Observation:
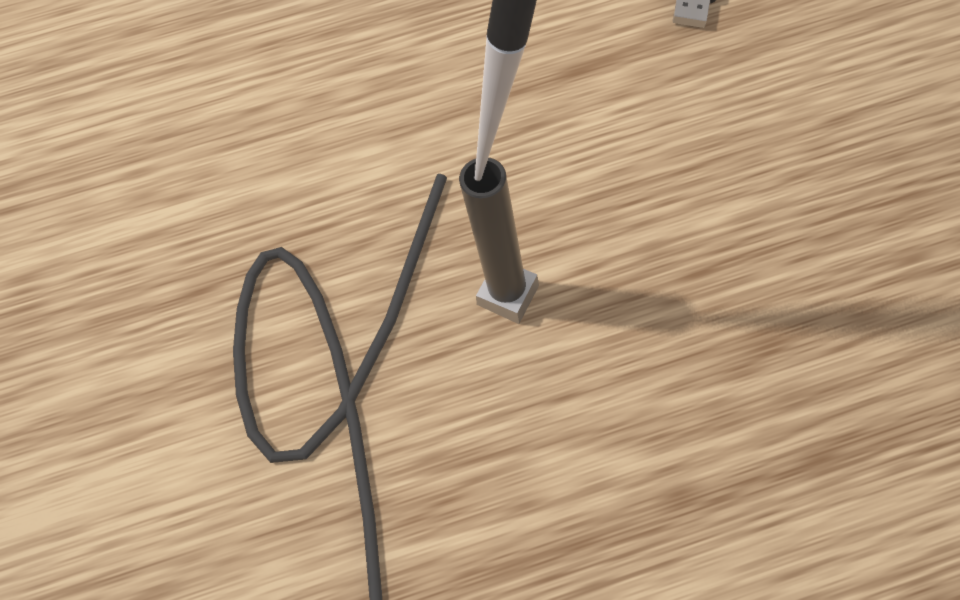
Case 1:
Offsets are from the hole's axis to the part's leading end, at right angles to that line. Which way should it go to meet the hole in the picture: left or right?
Right

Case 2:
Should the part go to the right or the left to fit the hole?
It should go to the right.

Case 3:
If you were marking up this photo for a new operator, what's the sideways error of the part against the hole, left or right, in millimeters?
Left, 1 mm

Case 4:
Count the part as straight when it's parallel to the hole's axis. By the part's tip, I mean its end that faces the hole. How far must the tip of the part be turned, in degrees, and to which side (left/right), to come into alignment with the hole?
14.1 degrees, right

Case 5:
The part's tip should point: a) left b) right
b

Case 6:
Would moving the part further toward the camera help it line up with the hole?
No

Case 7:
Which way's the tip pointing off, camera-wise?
Toward the camera.
